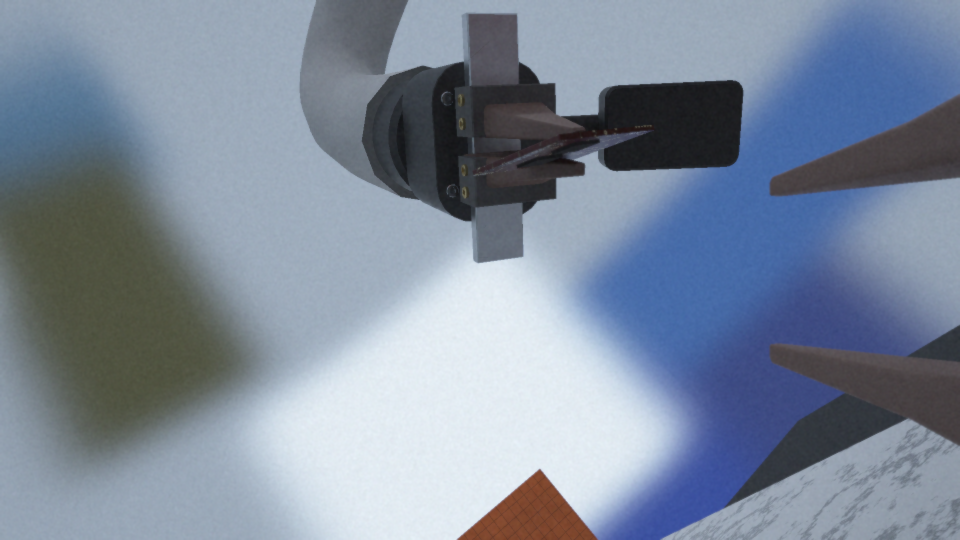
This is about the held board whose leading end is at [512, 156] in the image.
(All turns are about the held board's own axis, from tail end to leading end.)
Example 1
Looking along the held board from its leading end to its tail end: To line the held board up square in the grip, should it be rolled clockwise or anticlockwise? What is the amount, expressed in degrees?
17.9° clockwise

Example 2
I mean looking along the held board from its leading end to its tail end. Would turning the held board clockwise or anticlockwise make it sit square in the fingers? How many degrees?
17.9° clockwise

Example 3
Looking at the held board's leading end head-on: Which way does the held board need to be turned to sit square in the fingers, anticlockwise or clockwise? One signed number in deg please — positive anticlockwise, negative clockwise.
-17.9
